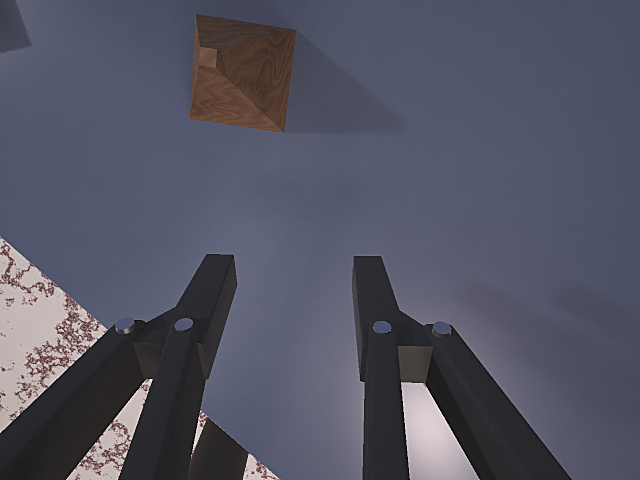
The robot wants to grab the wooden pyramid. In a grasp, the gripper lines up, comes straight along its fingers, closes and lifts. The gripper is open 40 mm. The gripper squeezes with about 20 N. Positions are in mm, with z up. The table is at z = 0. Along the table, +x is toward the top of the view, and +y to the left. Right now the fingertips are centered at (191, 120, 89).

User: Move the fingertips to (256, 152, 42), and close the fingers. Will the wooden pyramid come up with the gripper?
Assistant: Yes.

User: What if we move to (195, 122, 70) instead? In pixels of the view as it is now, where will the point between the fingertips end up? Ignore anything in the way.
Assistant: (291, 244)

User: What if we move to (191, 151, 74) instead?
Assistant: (215, 257)

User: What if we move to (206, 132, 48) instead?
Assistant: (270, 205)
